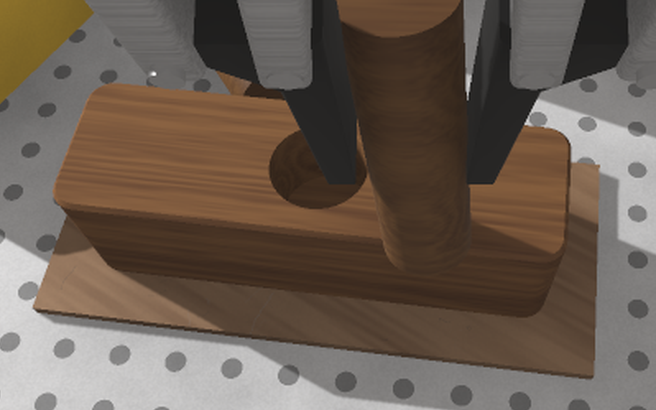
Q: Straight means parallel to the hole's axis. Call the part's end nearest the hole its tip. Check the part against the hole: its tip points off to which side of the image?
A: Right
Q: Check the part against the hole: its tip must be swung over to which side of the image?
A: Left
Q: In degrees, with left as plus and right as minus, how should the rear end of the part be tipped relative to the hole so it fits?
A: -4.5°
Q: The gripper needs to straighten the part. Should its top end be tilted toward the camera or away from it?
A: toward
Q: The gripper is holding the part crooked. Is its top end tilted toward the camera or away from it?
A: away
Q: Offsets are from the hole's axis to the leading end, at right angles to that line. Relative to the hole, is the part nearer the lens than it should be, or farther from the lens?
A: Nearer
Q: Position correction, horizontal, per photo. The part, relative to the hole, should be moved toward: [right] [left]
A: Left
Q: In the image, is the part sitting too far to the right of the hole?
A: Yes
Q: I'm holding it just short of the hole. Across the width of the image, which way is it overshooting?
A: To the right.
